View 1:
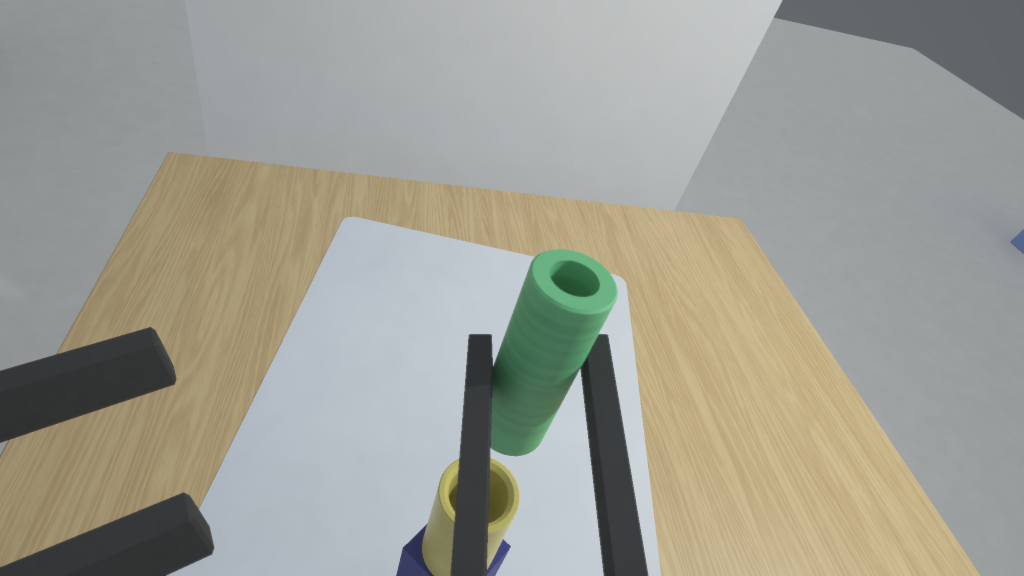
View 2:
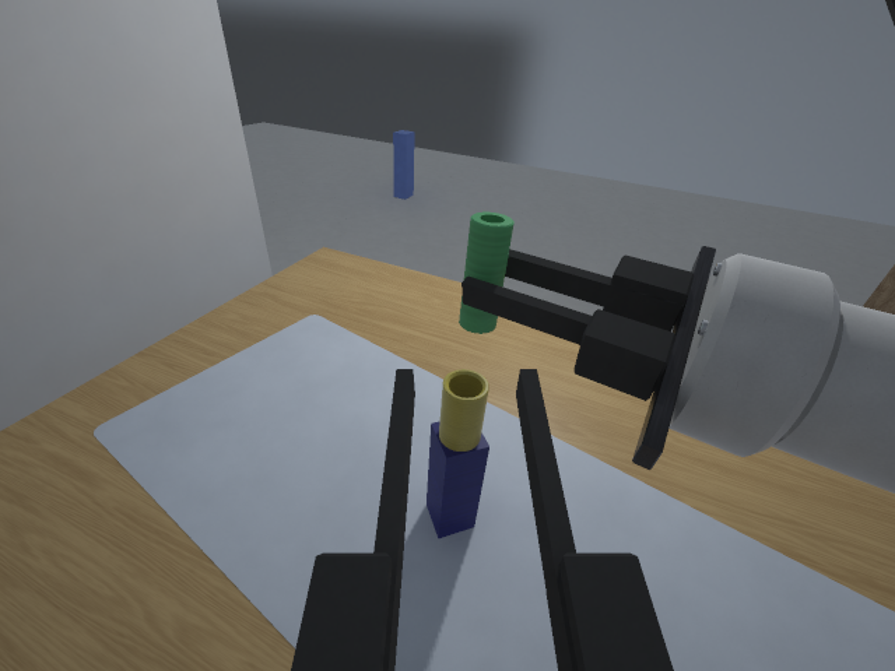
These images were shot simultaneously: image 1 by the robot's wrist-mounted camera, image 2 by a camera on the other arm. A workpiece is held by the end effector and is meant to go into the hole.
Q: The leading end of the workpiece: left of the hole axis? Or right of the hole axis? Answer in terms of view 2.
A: Right
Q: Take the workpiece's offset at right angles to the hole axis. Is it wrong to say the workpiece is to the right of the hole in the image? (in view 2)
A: No
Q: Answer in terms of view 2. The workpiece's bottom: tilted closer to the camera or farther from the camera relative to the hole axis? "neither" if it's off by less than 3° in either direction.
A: neither
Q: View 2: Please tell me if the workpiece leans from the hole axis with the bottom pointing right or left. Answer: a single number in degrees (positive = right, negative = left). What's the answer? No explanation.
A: -0.6
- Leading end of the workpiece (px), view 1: [509, 423]
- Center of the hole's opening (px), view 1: [479, 491]
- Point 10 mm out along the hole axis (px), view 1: [485, 476]
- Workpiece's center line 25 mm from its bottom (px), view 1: [535, 365]
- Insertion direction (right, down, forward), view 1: [-0.22, 0.71, 0.67]
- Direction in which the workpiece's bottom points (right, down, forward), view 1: [-0.25, 0.71, 0.66]
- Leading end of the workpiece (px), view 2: [477, 323]
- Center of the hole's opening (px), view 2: [465, 384]
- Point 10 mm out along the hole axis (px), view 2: [467, 370]
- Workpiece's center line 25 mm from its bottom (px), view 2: [483, 278]
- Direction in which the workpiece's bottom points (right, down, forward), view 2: [-0.08, 0.82, 0.57]
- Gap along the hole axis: 42 mm
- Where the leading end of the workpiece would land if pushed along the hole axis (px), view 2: [469, 385]
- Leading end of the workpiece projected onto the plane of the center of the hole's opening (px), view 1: [480, 498]
